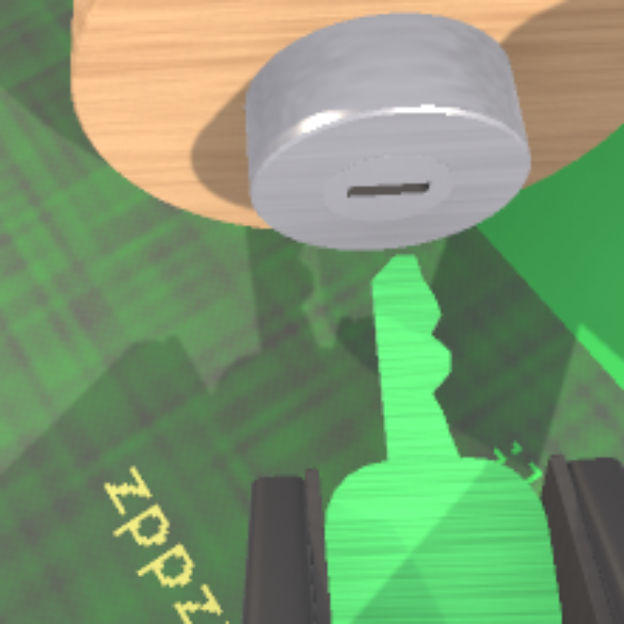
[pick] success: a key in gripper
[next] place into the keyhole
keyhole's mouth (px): [388, 189]
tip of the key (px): [404, 258]
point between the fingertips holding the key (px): [429, 499]
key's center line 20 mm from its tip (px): [421, 418]
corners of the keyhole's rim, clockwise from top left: [348, 186], [430, 182], [427, 192], [346, 197]
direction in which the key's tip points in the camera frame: [-0.03, -0.94, 0.35]
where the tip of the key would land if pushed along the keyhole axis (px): [402, 246]
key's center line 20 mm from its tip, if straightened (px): [426, 413]

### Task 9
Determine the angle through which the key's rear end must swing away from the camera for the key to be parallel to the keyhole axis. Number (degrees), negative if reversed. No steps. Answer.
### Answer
-7

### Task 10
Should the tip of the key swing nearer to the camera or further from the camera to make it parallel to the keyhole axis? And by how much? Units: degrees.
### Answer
7 degrees further

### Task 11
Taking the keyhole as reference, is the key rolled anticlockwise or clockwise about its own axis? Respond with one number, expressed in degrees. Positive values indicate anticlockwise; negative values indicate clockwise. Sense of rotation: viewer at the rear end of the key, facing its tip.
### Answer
4

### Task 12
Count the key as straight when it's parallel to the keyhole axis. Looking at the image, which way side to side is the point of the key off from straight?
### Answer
Right

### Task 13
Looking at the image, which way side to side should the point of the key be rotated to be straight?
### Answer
Left

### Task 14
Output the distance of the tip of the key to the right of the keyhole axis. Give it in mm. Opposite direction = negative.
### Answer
0.7

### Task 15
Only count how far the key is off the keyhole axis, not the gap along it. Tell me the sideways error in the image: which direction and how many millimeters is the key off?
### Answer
Right, 0.7 mm

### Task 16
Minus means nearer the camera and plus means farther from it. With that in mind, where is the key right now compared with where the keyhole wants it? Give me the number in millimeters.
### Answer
+15.0 mm

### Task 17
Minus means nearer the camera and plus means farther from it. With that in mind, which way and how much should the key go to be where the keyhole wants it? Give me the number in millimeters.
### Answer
-15.0 mm
